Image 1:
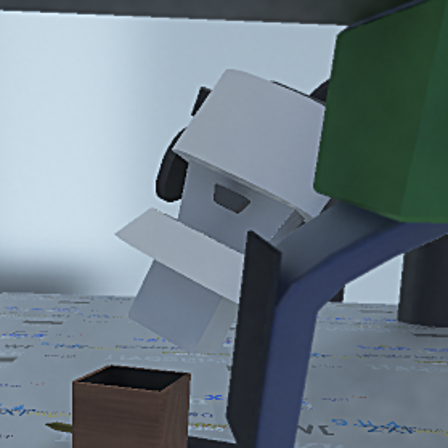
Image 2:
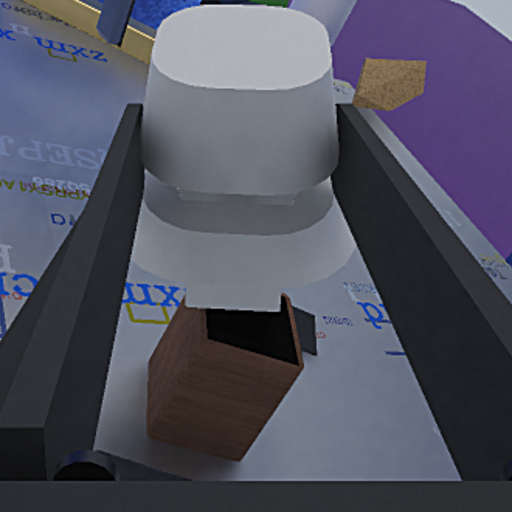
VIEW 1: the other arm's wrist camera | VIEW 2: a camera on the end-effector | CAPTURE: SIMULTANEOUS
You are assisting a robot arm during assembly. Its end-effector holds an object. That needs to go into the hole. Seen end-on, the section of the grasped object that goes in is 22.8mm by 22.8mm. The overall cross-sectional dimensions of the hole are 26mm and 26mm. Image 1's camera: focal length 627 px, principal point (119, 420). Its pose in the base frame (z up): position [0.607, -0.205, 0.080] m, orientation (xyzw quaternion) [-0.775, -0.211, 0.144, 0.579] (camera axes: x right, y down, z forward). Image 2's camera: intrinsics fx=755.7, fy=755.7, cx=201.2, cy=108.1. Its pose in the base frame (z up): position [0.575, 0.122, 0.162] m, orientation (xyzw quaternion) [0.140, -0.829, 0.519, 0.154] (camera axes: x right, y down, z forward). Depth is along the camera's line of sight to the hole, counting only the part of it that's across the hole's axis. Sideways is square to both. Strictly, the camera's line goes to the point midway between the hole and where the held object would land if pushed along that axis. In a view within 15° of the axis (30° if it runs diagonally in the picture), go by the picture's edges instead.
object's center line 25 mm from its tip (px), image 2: (236, 201)
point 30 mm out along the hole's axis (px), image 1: (136, 277)
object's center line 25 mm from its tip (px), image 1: (212, 257)
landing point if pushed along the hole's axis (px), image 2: (212, 313)

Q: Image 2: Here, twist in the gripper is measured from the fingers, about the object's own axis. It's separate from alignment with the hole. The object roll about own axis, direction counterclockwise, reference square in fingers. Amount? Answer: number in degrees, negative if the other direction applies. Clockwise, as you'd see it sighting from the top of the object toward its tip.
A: -4
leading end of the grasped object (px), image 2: (234, 276)
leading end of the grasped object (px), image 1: (173, 335)
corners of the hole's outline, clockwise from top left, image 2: (203, 270), (285, 296), (299, 366), (207, 338)
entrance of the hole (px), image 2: (249, 316)

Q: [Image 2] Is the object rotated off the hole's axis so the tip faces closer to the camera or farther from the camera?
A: farther

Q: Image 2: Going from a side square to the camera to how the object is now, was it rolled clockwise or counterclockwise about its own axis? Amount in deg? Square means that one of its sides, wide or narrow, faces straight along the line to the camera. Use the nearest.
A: 1° clockwise
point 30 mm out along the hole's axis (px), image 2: (299, 232)
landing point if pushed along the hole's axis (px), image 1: (171, 379)

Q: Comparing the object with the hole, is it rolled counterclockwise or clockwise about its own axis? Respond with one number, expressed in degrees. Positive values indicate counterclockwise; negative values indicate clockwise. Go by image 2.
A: -5

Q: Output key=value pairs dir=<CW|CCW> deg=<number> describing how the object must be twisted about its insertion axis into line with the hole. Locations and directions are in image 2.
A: dir=CCW deg=5
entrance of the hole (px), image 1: (133, 377)

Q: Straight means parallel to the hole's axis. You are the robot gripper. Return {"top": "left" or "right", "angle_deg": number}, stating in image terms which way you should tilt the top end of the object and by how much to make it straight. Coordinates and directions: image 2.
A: {"top": "right", "angle_deg": 19}

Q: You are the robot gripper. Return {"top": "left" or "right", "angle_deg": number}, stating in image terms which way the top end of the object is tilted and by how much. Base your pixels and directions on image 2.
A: {"top": "left", "angle_deg": 19}

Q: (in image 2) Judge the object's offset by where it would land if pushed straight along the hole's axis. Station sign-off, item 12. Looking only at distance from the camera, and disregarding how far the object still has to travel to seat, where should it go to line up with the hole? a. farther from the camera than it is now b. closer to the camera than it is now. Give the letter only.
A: a
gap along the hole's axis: 13.3 mm

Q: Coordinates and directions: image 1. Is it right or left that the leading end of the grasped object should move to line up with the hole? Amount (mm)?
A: 11.4 mm left

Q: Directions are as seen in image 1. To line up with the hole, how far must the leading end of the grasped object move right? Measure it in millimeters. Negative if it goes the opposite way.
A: -11.4
